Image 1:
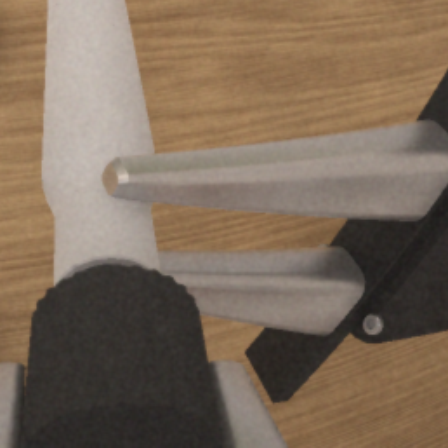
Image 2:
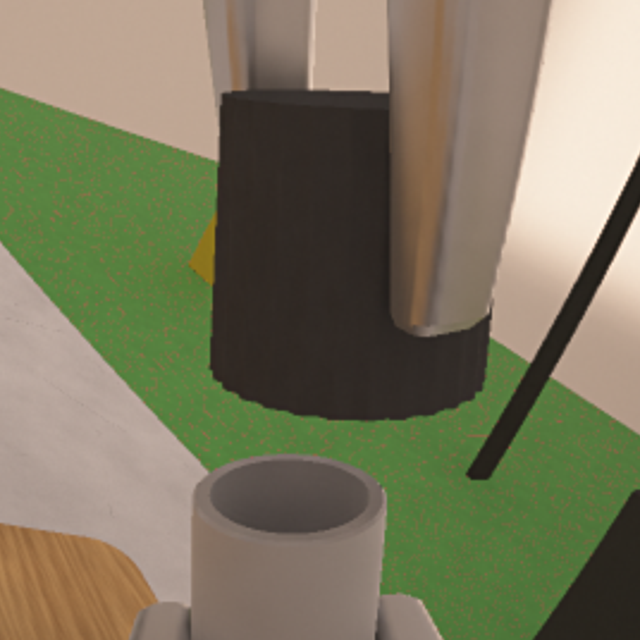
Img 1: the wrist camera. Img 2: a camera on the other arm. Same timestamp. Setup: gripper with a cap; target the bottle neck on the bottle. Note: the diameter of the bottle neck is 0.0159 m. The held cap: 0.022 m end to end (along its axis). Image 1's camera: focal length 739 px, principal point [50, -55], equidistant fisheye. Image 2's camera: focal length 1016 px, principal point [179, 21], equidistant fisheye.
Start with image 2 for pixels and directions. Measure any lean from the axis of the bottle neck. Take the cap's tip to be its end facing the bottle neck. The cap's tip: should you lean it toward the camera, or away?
away

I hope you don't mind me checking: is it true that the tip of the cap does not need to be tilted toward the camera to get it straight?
Yes

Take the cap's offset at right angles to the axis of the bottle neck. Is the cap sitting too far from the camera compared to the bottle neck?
Yes

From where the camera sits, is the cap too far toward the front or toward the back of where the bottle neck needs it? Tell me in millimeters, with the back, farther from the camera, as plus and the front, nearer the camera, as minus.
+2.2 mm

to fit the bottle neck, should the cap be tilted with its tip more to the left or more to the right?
right
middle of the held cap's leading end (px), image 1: [115, 325]
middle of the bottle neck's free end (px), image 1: [108, 295]
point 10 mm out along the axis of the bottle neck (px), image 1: [112, 346]
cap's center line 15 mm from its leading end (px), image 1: [119, 413]
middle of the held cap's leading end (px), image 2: [347, 371]
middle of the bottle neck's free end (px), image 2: [289, 494]
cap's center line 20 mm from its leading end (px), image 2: [362, 124]
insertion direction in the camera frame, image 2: [0.00, 1.00, 0.03]
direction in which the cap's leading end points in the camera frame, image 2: [-0.04, 1.00, -0.01]
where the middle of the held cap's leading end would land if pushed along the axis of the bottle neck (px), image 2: [341, 483]
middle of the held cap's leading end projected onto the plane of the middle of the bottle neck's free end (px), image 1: [111, 272]
